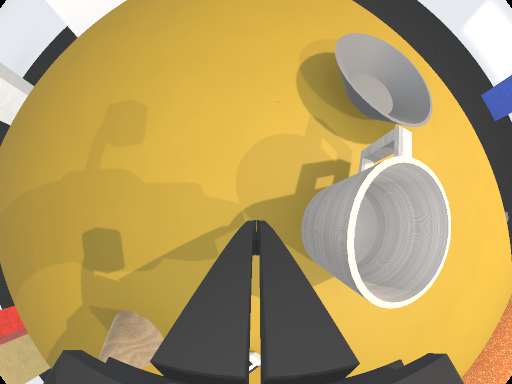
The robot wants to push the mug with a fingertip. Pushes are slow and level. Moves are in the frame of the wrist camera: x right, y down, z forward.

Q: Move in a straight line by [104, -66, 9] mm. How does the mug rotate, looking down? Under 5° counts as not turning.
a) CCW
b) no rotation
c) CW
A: c

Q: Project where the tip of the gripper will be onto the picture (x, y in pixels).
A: [374, 145]

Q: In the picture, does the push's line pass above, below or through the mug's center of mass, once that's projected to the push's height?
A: Above it

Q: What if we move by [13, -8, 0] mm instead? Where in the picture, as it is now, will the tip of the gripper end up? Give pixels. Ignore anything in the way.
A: [274, 216]
